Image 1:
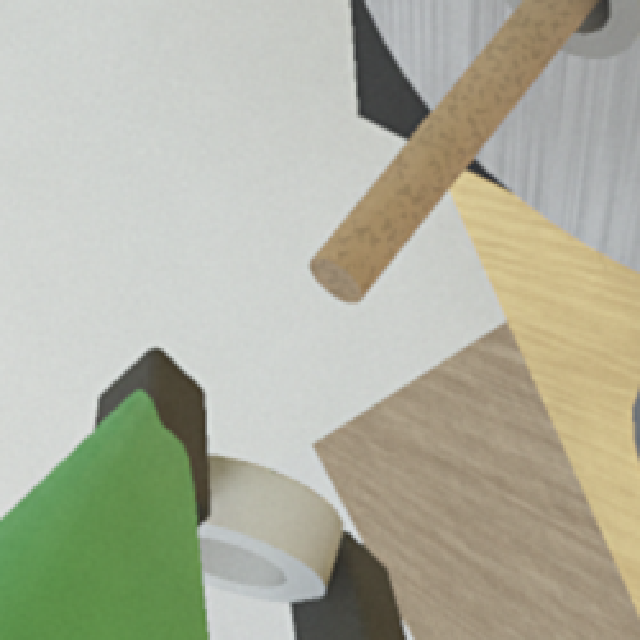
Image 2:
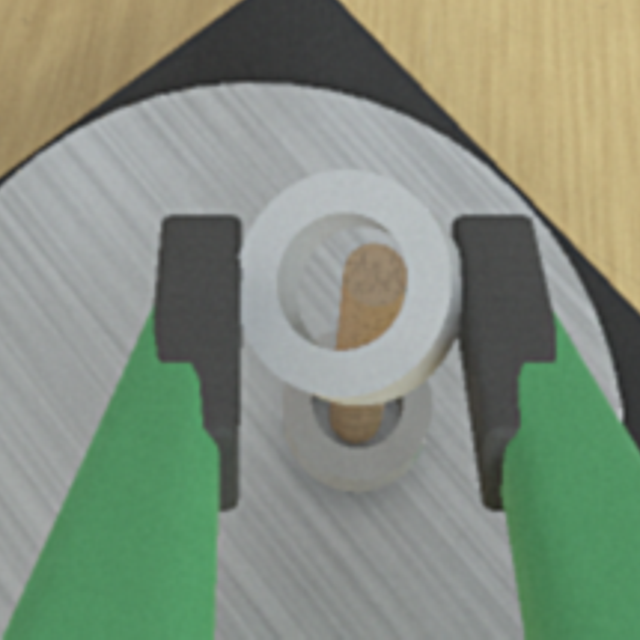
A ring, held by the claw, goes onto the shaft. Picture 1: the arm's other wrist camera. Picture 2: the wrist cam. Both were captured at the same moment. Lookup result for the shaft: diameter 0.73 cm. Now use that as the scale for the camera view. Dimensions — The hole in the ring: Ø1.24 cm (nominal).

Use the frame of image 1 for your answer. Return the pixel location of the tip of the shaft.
(335, 280)
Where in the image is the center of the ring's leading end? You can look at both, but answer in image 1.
(247, 497)
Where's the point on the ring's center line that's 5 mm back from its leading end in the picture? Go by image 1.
(232, 542)
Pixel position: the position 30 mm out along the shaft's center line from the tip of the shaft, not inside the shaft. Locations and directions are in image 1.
(174, 480)
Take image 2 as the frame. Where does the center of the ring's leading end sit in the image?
(360, 293)
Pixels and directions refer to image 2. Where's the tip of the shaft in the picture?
(375, 274)
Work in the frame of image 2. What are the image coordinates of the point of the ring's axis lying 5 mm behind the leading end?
(347, 284)
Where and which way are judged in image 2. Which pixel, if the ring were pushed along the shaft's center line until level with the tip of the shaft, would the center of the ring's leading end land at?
(348, 385)
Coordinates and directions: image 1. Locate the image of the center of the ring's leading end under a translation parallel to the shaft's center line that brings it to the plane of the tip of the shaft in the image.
(412, 286)
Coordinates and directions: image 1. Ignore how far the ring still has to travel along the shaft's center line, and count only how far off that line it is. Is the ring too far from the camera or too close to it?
Too close to the camera, by 10.8 mm.
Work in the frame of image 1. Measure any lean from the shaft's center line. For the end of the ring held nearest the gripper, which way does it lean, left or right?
right
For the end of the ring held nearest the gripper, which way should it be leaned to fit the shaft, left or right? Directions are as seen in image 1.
left
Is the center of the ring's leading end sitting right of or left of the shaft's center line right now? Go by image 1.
Right
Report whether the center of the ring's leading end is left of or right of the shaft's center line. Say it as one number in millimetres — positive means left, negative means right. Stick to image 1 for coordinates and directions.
-7.0
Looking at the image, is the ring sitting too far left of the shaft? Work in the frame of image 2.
Yes
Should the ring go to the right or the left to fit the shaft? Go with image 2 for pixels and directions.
It should go to the right.
